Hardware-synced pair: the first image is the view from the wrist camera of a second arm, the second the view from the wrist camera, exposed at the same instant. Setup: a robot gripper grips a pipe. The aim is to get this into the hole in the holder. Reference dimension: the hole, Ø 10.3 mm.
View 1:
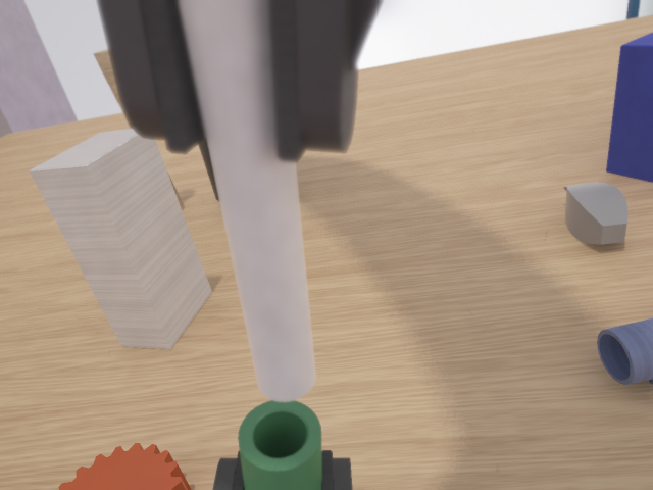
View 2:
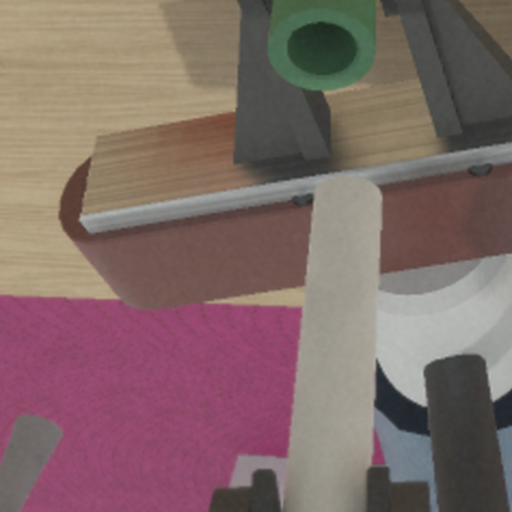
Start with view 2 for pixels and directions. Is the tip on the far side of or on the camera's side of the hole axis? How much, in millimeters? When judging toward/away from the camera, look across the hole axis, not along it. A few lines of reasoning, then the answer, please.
View 2: tip at (348, 197), hole at (321, 51)
View 1: tip at (286, 377), hole at (280, 432)
Let g be the gap along the axis, d the offset away from view 2's camera, and s the offset to the right in view 2
s ≈ 4.5 mm
In view 2 it looks 19.2 mm out along the axis: 0.65 g + 0.76 d - 0.02 s = 19.2
In view 1 it looks 7.7 mm out along the axis: 0.61 g - 0.73 d - 0.32 s = 7.7
Solving: g = 22.4 mm, d = 6.2 mm
Final answer: 6.2 mm to the far side

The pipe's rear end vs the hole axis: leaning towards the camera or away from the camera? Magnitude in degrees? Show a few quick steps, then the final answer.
If it were straight, the pipe would be seen about 48° from end-on
It's seen about 53° from end-on
Its rear end leans 53 - 48 = 5° away from the camera, so its tip points towards the camera
Final answer: 5° away

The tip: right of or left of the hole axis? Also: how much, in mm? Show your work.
Tip at (348, 197), hole at (321, 51)
Gap along the axis ≈ 22.5 mm
Pushed straight in, it lands at (350, 83)
Its miss has a component of 30.1 px right
Scale that way ≈ 6.73 px/mm
Offset = 30.1 / 6.73 = 4.5 mm
Final answer: 4.5 mm right

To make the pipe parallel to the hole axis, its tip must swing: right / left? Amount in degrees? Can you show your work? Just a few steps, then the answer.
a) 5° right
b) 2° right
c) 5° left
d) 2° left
Tip at (348, 197)
30 mm back along its center line: (332, 416)
If it were straight, that would be at (343, 406)
The difference has a component of 10.1 px left
At about 9.12 px/mm, that's 10.1 / 9.12 = 1.1 mm
Its rear end leans asin(1.1 / 30) = 2° that way, so its tip points right
Final answer: d
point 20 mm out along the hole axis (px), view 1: (274, 354)
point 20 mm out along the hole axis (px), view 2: (316, 149)
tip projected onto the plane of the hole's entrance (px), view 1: (291, 467)

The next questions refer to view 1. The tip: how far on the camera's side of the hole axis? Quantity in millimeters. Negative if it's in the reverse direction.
7.5

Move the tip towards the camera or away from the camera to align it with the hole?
away

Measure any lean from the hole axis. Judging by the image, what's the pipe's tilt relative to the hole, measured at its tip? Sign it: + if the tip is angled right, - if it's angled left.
4°
